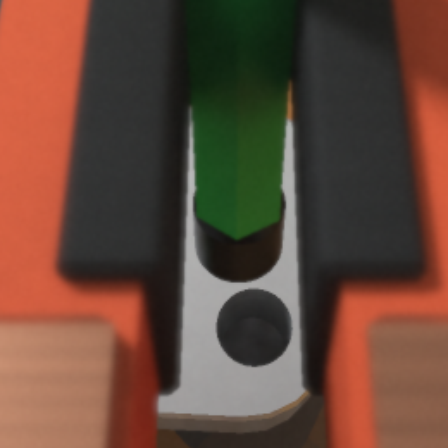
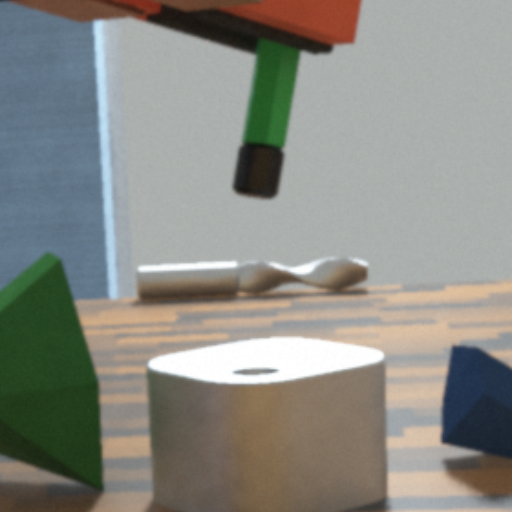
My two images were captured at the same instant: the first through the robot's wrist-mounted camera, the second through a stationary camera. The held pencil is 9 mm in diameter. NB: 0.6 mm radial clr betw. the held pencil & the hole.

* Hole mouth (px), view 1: [254, 327]
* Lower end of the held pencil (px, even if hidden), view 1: [238, 247]
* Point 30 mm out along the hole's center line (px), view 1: [257, 284]
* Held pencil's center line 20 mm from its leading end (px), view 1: [239, 138]
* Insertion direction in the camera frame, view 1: [0.00, 0.40, 0.92]
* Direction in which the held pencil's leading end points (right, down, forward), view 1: [-0.01, 0.63, 0.78]
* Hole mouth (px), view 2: [255, 371]
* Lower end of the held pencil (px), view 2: [254, 196]
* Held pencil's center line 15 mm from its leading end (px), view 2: [267, 119]
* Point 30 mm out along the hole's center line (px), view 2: [249, 218]
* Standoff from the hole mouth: 34 mm
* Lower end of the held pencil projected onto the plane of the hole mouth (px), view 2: [260, 367]
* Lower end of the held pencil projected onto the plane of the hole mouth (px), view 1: [239, 303]
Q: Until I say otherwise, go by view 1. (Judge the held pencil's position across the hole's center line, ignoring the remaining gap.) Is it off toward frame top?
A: Yes
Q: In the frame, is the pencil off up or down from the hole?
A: up
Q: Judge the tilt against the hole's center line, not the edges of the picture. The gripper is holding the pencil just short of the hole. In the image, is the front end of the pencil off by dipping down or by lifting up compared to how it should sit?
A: down
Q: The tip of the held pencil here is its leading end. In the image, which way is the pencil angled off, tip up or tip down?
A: Tip down
